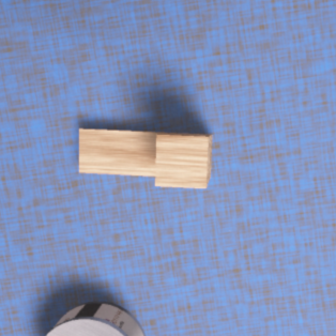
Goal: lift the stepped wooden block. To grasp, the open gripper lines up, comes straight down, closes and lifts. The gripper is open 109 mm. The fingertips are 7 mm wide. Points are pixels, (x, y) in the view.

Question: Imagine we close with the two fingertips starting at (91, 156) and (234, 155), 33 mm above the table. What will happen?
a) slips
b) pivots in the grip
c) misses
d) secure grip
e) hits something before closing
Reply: d
